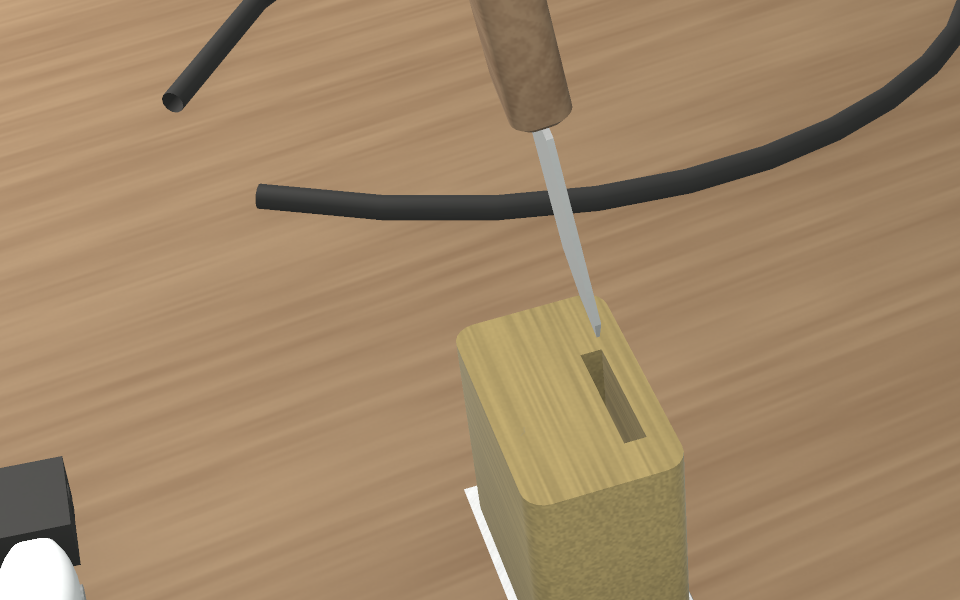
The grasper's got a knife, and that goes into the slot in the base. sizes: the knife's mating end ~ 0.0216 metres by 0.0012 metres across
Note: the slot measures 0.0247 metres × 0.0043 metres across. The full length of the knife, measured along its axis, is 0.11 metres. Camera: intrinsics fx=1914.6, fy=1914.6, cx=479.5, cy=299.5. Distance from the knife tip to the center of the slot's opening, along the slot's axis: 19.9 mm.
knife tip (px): (589, 316)
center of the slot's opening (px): (612, 395)
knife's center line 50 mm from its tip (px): (534, 103)
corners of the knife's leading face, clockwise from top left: (579, 296), (583, 295), (599, 336), (596, 337)
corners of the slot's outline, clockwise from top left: (580, 355), (601, 349), (646, 436), (624, 443)
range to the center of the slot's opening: 35.8 cm
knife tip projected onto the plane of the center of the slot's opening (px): (595, 393)
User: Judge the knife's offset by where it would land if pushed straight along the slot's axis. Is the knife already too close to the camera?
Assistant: No
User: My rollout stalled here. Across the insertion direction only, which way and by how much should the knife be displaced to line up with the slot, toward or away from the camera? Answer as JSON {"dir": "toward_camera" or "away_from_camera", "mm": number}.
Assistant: {"dir": "toward_camera", "mm": 0.6}
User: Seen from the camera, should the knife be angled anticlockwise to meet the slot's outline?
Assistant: Yes
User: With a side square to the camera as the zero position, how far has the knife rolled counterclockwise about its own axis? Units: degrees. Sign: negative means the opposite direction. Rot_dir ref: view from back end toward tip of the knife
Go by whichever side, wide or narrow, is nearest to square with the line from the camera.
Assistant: +5
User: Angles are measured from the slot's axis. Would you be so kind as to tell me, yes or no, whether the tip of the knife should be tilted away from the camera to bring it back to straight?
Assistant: No
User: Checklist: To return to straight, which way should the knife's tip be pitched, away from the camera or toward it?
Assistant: The tip should be pitched 2° toward the camera.
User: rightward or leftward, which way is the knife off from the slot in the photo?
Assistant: leftward
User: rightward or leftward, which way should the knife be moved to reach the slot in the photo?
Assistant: rightward
